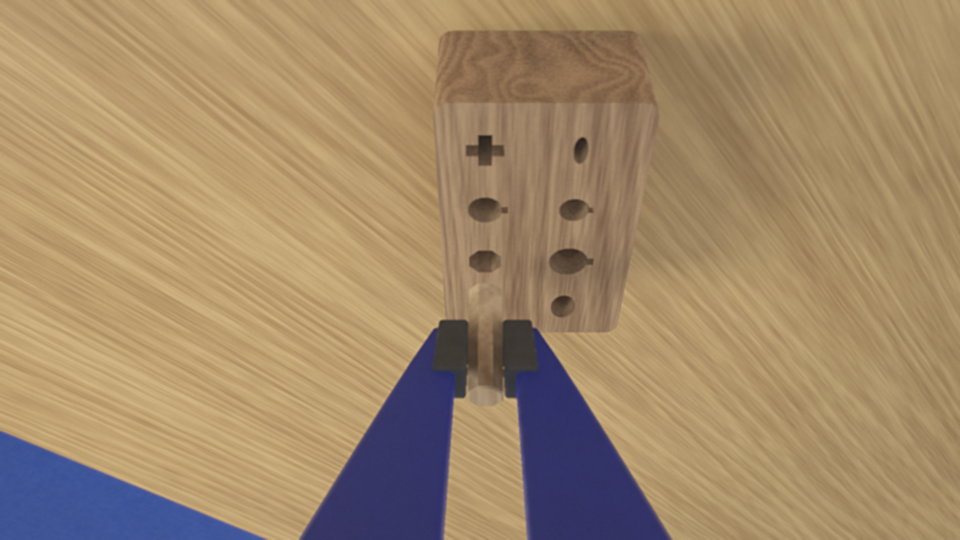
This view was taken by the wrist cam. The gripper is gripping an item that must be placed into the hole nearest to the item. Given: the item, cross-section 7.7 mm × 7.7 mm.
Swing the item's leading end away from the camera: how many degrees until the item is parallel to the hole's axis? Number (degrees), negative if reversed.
0.0

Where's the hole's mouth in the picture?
(485, 261)

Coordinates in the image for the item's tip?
(485, 292)

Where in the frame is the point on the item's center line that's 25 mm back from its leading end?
(485, 379)

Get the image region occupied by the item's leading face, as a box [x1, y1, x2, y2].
[470, 282, 499, 301]

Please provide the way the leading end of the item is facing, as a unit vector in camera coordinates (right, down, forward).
[0.00, -0.74, 0.67]

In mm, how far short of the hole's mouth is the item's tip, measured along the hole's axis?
10.0 mm

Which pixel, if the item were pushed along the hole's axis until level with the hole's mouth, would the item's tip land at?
(485, 261)
